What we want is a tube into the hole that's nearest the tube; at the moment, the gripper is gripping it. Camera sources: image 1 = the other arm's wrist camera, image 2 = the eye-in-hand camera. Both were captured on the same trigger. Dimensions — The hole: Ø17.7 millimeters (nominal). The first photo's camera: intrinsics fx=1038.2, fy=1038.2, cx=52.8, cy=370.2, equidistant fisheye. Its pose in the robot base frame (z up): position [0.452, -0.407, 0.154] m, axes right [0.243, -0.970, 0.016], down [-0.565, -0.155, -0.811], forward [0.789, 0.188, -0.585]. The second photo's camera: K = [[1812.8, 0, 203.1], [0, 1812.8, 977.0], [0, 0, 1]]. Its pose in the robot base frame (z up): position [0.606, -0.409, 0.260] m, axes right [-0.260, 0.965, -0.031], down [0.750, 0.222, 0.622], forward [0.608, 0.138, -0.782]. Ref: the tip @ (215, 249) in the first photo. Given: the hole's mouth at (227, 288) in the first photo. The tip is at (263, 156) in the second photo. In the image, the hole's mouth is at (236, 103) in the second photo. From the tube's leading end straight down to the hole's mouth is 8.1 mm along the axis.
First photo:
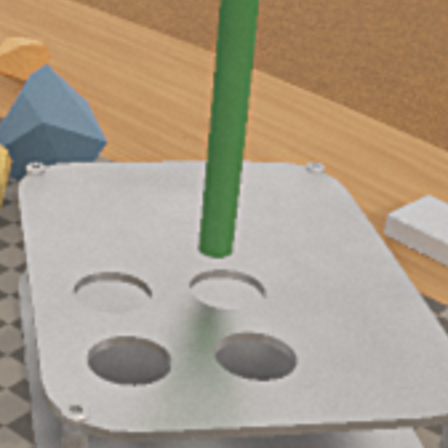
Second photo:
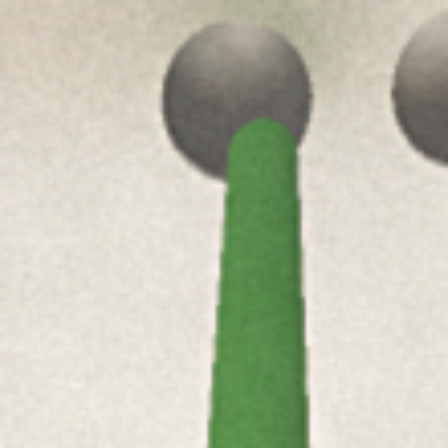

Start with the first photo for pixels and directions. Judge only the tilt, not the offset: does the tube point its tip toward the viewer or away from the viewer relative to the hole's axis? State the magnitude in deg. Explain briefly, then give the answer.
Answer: Tip at (215, 249)
50 mm back along its center line: (236, 39)
If it were straight, that would be at (236, 39)
The difference has a component of 0.0 px away from the viewer
At about 1.39 px/mm, that's 0.0 / 1.39 = 0.0 mm
Its rear end leans asin(0.0 / 50) = 0° that way
Final answer: 0 degrees
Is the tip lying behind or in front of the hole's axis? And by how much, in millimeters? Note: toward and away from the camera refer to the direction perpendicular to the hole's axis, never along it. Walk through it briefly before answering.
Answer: The first photo: tip at (215, 249), hole at (227, 288)
The second photo: tip at (263, 156), hole at (236, 103)
Let g be the gap along the axis, d the offset away from the first photo's camera, and s the offset to the right in the first photo
s ≈ -3.9 mm
In the first photo it looks 8.5 mm out along the axis: 0.86 g + 0.51 d = 8.5
In the second photo it looks 5.2 mm out along the axis: 0.22 g + 0.96 d - 0.15 s = 5.2
Solving: g = 8.1 mm, d = 2.9 mm
Final answer: behind, 2.9 mm
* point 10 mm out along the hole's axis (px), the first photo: (232, 250)
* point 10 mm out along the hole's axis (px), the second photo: (235, 125)
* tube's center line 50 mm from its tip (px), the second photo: (260, 302)
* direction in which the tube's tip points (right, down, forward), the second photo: [0.03, -0.62, 0.78]
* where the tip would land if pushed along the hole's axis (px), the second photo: (263, 138)
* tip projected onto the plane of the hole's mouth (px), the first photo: (211, 280)
